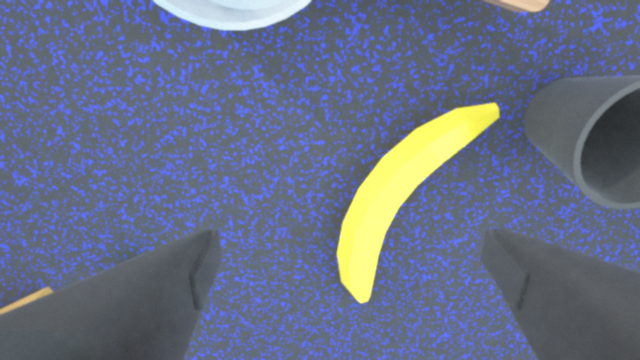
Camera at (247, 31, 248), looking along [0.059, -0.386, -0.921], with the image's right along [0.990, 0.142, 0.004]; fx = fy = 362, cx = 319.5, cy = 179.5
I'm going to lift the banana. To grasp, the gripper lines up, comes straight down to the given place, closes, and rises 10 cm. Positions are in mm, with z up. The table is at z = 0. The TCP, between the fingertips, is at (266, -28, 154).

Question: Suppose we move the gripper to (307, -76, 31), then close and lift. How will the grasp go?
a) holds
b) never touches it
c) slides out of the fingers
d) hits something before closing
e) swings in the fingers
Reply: b

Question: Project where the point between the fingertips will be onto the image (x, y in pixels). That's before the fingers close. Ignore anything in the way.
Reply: (384, 210)

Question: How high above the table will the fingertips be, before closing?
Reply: 31 mm
